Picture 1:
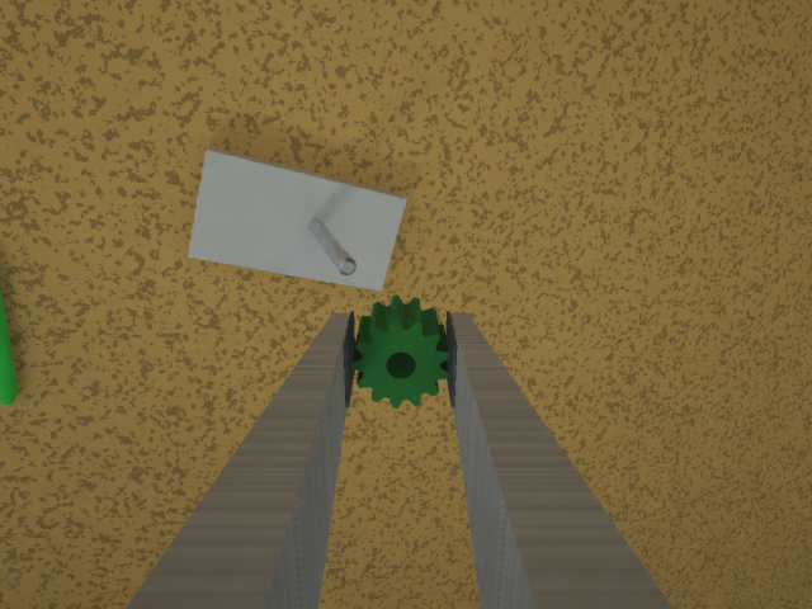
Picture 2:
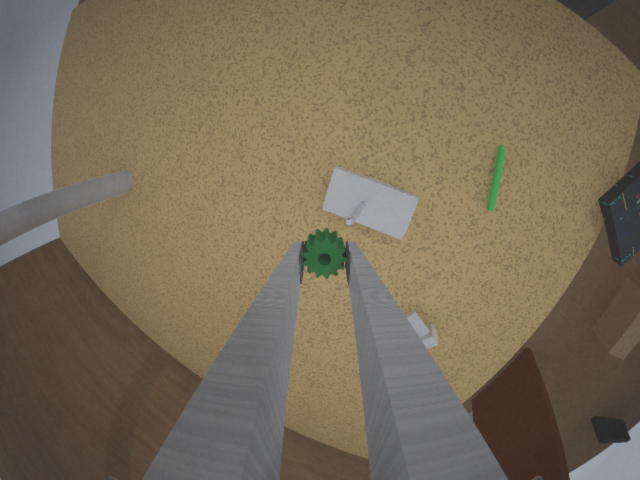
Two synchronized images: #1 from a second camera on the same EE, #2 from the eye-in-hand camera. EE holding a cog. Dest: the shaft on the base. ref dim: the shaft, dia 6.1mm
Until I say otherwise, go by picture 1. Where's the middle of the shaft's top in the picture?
[348, 267]

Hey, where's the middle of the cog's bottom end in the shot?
[401, 336]

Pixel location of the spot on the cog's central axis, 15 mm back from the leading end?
[401, 364]

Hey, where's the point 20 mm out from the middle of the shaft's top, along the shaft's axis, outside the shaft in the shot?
[363, 287]

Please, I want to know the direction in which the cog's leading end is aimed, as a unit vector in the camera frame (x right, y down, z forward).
[-0.01, -0.36, 0.93]

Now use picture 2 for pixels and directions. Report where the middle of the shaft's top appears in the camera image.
[348, 222]

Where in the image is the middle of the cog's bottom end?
[324, 246]

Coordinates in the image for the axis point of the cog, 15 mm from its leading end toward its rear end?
[324, 259]

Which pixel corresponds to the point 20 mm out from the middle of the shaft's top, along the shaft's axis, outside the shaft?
[341, 231]

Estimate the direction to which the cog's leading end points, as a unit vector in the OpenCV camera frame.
[-0.01, -0.36, 0.93]

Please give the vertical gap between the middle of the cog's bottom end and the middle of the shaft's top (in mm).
52.3 mm

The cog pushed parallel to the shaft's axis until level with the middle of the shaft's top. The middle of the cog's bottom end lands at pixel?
[347, 219]

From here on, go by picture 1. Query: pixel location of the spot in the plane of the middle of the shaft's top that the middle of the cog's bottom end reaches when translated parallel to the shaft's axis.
[351, 273]

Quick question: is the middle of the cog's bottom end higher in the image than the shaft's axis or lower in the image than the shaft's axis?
lower

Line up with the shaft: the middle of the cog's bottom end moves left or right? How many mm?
left, 1.1 mm

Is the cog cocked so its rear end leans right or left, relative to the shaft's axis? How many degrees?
left, 18°

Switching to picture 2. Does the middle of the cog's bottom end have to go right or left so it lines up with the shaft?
right

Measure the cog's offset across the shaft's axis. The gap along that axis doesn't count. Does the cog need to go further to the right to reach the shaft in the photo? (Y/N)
Y
